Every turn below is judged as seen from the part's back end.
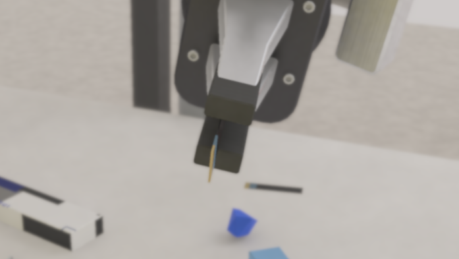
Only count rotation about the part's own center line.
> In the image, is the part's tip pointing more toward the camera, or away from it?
Toward

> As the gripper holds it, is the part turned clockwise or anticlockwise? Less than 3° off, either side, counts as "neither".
Clockwise

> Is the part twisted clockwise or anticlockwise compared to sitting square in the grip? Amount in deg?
Clockwise, 6°
